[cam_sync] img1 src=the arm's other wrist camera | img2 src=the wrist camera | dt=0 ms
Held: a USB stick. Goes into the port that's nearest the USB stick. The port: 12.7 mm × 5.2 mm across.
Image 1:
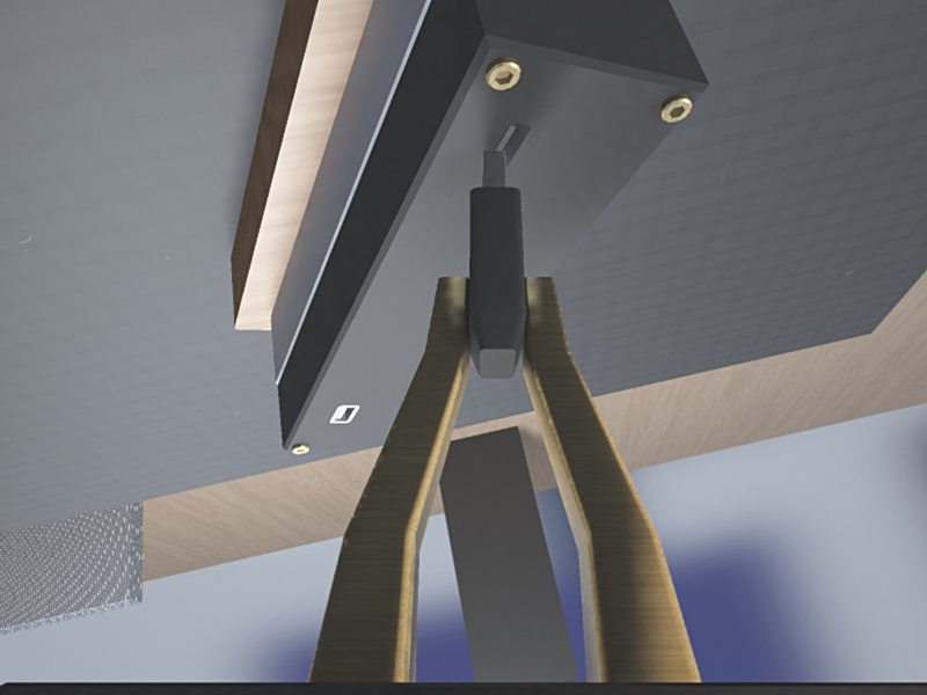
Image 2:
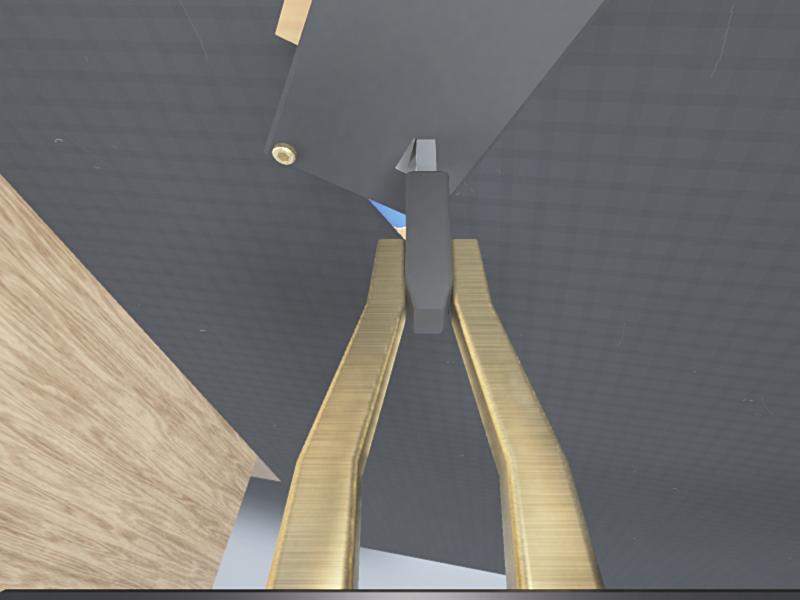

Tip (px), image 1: (493, 170)
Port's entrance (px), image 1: (508, 146)
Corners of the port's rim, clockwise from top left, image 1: (510, 122), (532, 126), (506, 168), (484, 165)
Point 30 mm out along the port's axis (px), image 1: (543, 267)
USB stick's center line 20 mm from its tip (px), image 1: (494, 247)
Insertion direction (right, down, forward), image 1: [-0.20, -0.87, 0.45]
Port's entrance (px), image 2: (413, 157)
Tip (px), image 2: (425, 155)
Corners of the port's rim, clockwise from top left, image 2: (414, 137), (433, 146), (412, 176), (394, 168)
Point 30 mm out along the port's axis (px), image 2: (388, 251)
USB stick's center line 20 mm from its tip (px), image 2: (426, 222)
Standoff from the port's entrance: 2.5 mm
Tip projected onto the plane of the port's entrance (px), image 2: (427, 148)
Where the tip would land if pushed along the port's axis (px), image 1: (491, 161)

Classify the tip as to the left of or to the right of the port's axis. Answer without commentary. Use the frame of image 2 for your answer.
Right

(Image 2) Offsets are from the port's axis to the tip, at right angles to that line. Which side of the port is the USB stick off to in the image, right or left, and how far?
Right, 2.8 mm

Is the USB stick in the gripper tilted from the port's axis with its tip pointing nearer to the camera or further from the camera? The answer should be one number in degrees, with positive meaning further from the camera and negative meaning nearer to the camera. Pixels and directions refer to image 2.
-1

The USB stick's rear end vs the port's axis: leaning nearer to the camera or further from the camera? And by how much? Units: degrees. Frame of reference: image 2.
1 degree further

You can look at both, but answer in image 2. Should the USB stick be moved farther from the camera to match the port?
Yes

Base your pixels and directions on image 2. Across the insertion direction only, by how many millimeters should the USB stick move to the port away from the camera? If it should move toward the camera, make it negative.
+4.3 mm

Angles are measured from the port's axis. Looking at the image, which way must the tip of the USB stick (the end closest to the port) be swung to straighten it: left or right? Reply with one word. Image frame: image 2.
right

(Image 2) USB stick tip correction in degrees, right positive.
12

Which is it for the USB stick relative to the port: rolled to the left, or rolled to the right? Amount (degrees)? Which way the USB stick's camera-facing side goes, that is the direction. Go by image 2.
23 degrees left

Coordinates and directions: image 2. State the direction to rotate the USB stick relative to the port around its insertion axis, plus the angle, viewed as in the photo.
clockwise, 23°

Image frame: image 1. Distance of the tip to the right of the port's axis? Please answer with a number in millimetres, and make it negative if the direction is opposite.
-4.2
